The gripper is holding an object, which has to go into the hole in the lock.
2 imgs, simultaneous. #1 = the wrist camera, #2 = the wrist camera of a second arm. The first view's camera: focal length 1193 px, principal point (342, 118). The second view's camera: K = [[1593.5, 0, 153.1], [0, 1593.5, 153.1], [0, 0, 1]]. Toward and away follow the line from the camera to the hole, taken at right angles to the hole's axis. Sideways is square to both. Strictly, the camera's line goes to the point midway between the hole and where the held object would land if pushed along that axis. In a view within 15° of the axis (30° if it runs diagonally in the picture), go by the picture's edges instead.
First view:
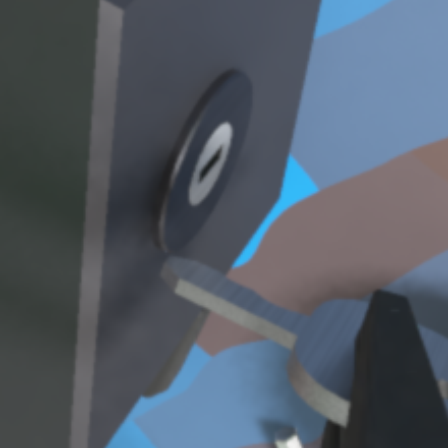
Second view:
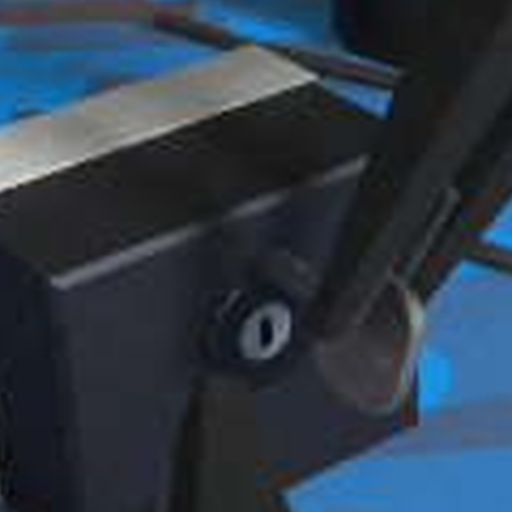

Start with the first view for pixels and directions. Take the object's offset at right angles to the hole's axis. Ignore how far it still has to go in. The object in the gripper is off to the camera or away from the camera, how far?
To the camera, 12.0 mm.
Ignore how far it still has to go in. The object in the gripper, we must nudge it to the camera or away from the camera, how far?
Away from the camera, 12.0 mm.
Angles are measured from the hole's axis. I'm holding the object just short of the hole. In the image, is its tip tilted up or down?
Up
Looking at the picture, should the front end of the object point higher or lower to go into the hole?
lower
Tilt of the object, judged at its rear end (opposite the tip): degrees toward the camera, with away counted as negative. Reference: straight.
-3°
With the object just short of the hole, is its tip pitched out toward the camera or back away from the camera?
Out toward the camera
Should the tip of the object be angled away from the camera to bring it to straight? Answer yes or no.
yes
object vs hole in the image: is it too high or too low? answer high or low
low
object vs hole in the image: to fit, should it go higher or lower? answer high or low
high
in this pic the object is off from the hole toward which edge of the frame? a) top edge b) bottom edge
b
